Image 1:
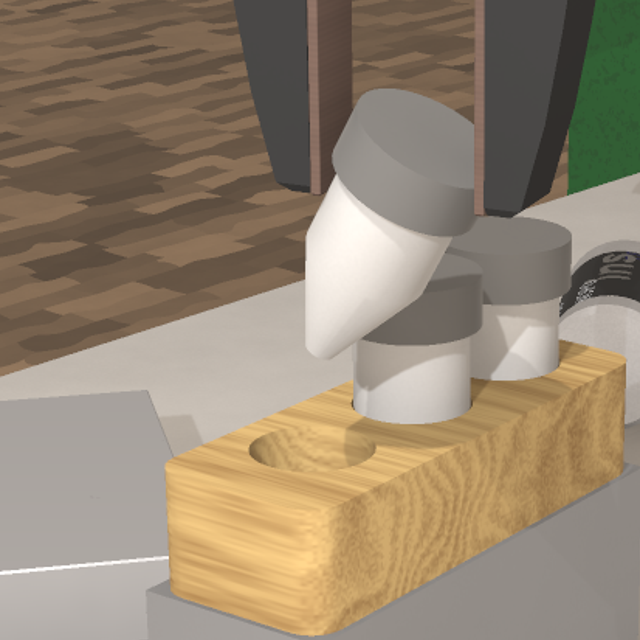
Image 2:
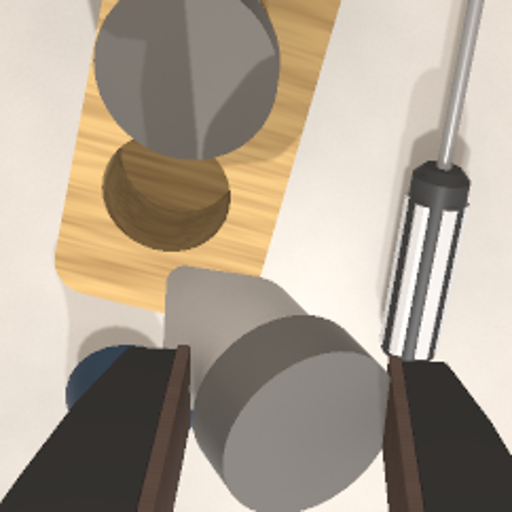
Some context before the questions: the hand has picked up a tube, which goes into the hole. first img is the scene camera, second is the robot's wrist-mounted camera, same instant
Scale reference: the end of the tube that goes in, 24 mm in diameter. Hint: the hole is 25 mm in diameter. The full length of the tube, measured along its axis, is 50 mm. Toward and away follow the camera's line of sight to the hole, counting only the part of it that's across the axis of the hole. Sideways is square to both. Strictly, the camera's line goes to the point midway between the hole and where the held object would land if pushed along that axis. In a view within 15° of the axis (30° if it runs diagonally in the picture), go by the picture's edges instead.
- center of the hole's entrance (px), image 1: (312, 448)
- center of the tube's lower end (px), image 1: (319, 349)
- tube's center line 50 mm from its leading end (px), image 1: (430, 138)
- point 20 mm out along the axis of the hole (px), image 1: (310, 351)
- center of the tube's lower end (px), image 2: (181, 280)
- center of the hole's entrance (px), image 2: (166, 194)
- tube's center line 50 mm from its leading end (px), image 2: (313, 435)
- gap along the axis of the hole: 23.5 mm
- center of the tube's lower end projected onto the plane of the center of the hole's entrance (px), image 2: (195, 230)
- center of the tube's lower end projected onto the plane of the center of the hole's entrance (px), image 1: (322, 465)
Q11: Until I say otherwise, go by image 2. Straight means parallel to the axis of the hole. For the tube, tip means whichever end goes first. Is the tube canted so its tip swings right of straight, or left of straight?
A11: Left
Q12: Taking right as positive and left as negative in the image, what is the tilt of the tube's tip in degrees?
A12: -28.4°
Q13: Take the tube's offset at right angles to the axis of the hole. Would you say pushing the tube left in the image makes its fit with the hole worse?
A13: No
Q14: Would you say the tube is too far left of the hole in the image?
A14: No
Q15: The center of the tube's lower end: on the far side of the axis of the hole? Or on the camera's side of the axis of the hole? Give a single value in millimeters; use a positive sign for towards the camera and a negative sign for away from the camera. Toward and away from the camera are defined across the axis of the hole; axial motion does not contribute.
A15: -5.4
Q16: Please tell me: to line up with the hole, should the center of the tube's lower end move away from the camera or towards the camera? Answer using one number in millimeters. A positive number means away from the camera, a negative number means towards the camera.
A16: -5.4
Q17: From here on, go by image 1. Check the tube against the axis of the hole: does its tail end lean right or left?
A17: right
